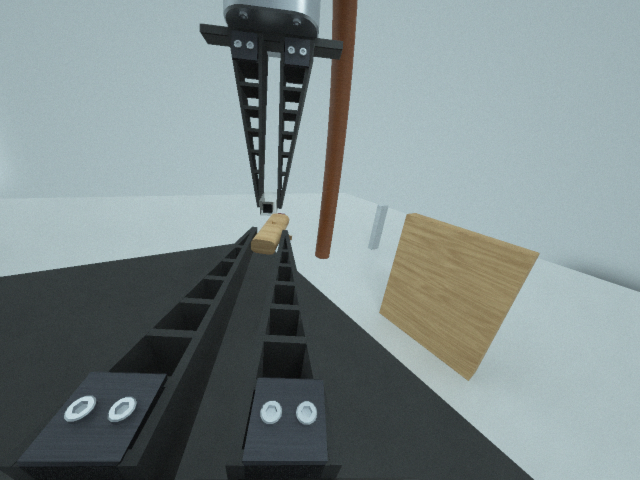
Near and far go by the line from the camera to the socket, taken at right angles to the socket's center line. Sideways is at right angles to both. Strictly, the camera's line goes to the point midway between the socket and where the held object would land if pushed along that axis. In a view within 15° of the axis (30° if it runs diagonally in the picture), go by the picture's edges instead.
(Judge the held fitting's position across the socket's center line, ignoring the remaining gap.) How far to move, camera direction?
2 mm toward the camera.
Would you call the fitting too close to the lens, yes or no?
No
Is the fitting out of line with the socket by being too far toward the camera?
No
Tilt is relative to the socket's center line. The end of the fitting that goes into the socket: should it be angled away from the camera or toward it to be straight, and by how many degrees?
Toward the camera, 2.3°
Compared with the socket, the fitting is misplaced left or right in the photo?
Right
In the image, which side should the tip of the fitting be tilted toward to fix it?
Left
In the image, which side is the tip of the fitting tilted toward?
Right
